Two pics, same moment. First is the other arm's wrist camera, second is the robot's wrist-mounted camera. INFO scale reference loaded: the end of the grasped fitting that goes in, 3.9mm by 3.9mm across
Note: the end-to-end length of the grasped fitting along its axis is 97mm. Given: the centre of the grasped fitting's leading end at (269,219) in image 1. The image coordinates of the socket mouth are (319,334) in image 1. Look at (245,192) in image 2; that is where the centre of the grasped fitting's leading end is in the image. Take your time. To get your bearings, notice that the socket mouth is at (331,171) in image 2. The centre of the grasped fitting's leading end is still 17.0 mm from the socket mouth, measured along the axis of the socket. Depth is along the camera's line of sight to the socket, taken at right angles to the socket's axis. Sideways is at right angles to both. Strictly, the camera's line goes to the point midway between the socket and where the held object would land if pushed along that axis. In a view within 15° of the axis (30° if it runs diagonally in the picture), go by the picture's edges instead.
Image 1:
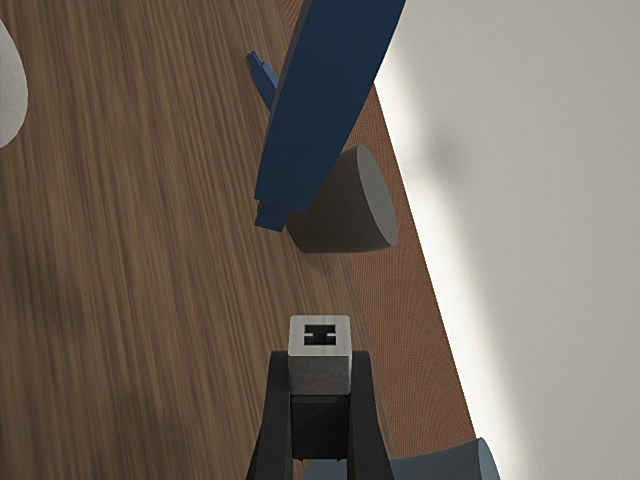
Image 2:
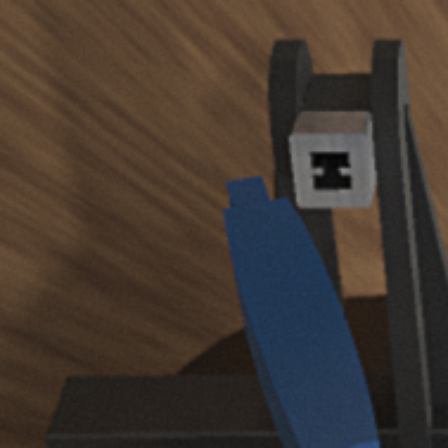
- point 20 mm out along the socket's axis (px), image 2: (312,242)

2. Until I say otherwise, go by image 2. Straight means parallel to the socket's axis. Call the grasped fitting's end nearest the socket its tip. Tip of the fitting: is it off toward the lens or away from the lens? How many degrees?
Toward the lens, 8°
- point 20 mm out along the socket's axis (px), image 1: (319,215)

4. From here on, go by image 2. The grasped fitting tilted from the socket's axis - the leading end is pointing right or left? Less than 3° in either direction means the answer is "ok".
left

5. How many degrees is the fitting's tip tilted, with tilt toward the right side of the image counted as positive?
-24°

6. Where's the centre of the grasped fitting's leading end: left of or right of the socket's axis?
left

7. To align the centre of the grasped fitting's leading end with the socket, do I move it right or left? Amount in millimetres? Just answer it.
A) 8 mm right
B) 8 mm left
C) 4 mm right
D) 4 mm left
A
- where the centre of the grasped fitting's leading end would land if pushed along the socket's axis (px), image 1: (274,316)
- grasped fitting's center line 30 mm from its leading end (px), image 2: (315,390)

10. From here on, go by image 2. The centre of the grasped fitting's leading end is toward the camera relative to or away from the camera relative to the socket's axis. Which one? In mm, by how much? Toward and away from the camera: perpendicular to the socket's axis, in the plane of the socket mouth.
toward, 1 mm
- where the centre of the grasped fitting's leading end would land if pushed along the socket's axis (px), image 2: (267,135)
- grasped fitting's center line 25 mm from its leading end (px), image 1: (328,63)

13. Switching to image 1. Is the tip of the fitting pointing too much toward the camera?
No

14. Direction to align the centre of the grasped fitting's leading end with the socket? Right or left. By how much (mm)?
right, 7 mm

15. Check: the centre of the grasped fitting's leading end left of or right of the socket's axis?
left
